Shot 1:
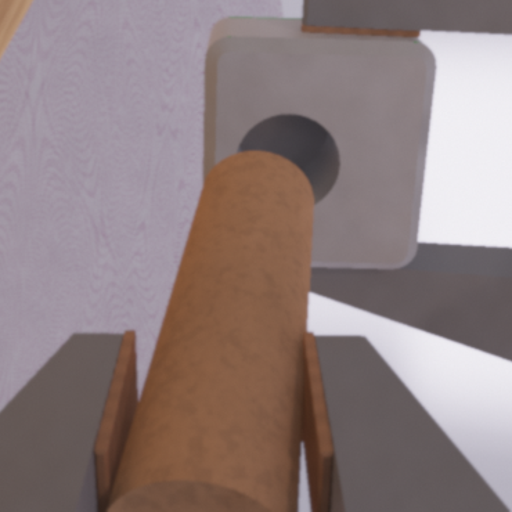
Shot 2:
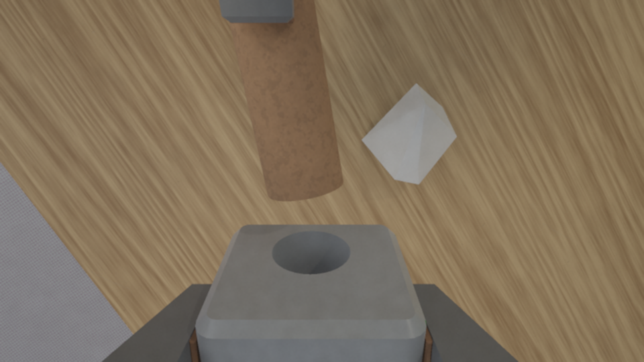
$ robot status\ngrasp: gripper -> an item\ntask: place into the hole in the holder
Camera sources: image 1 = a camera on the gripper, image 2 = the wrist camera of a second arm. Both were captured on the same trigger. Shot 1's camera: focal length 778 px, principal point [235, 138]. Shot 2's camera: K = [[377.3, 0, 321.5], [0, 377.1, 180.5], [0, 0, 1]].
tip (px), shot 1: [257, 200]
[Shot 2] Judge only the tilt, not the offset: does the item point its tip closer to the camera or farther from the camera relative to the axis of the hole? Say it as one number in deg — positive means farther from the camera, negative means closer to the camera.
-7
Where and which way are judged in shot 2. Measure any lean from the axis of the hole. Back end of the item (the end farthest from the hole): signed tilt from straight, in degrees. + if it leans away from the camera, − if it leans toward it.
7°
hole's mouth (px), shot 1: [287, 164]
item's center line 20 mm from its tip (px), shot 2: [288, 95]
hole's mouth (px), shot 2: [311, 250]
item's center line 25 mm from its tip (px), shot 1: [238, 310]
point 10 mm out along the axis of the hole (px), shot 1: [291, 186]
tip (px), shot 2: [305, 187]
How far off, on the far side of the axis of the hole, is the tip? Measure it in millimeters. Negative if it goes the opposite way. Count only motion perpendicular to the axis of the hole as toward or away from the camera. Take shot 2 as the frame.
5
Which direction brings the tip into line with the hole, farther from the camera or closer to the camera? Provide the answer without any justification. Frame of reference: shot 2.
closer
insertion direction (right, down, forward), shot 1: [0.01, -0.31, 0.95]
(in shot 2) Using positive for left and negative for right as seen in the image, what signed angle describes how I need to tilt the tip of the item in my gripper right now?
9°
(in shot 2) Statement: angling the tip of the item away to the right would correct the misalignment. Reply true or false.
false
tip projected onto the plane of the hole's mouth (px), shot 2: [306, 238]
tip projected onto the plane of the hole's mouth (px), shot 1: [255, 170]
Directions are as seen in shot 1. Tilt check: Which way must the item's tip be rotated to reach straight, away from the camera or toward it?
The tip must be rotated 9° away from the camera.
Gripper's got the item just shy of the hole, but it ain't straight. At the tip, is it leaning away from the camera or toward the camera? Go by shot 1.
Toward
